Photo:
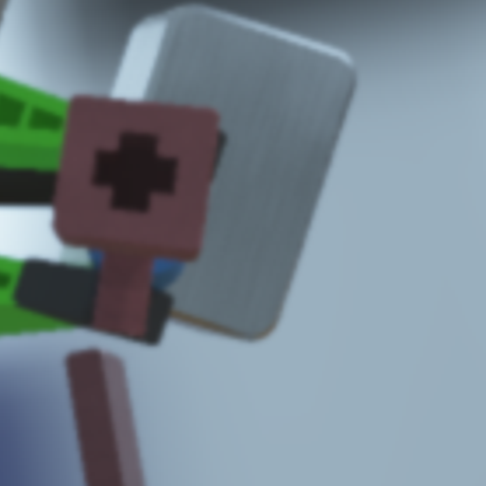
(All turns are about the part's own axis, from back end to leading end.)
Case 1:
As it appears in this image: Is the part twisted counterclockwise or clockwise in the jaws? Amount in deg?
Counterclockwise, 10°
